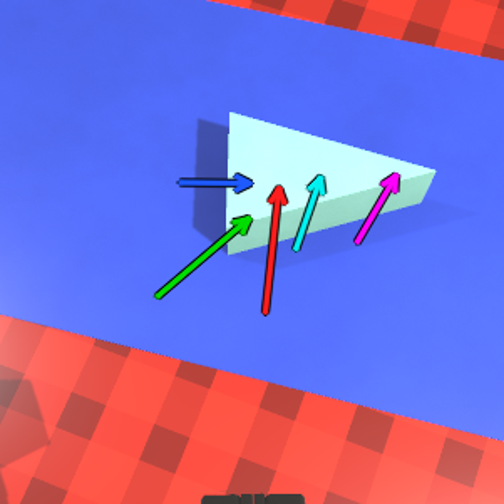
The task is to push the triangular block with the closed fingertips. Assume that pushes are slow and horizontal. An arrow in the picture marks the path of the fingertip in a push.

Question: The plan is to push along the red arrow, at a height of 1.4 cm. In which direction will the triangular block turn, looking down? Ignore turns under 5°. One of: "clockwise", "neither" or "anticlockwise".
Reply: clockwise
